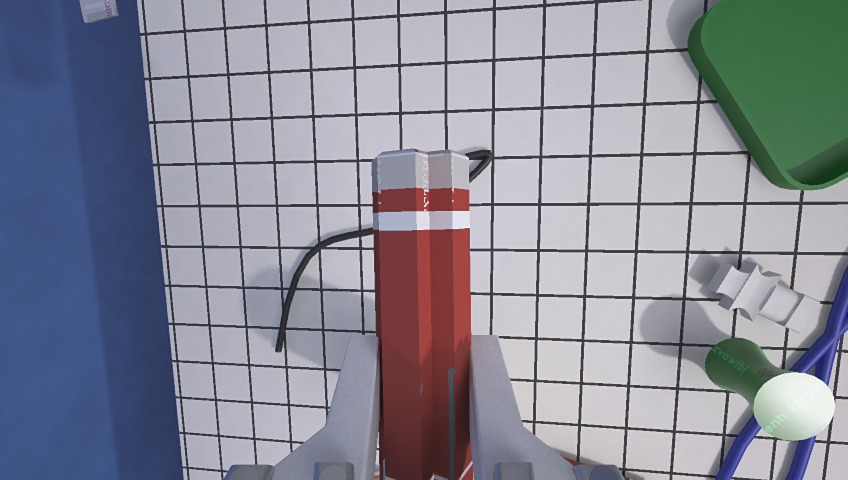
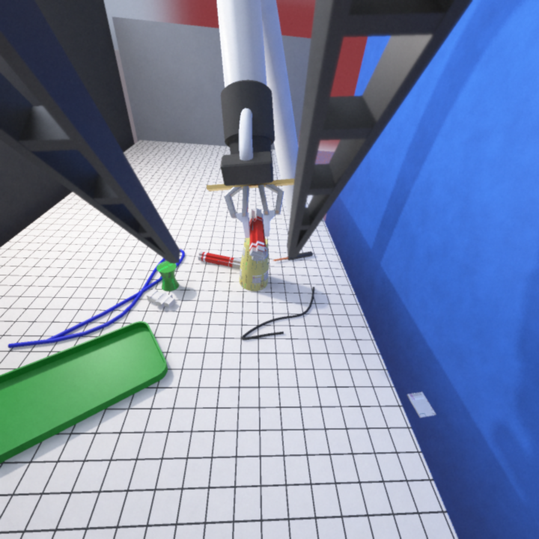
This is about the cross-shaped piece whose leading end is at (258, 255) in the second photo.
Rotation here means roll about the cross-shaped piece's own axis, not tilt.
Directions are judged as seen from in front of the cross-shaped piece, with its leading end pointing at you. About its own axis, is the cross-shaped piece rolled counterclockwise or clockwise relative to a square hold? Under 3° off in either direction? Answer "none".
Clockwise
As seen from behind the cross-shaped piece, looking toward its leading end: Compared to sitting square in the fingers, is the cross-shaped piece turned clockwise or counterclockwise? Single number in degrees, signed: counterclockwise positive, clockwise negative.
29
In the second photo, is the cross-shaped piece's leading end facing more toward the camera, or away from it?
Toward
